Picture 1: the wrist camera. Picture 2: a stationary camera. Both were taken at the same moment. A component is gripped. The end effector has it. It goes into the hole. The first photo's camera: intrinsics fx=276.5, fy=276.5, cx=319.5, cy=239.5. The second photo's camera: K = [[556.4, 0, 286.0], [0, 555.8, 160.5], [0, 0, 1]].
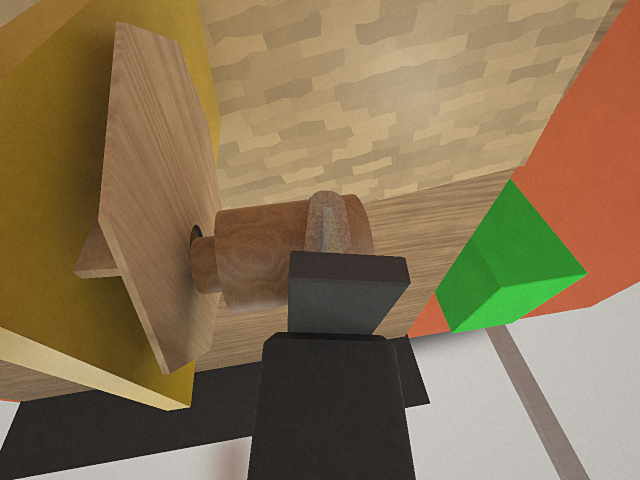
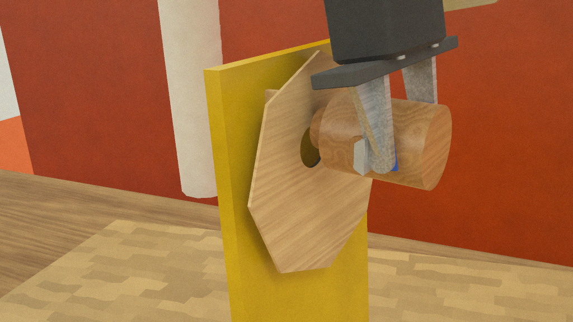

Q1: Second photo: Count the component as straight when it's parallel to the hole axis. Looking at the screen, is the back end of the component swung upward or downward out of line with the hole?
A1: downward
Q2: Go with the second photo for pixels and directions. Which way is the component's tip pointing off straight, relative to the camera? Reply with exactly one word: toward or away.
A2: toward
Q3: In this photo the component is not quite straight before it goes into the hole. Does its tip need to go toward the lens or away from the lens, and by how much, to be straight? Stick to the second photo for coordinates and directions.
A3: Away from the lens, 5°
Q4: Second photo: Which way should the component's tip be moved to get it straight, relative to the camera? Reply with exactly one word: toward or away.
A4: away
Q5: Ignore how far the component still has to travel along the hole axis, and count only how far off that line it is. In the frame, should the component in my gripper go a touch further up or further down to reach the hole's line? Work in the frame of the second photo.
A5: down
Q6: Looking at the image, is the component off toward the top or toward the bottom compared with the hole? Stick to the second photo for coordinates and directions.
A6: It's off toward the top of the image.
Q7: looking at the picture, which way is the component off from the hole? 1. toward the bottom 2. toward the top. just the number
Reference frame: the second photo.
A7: 2
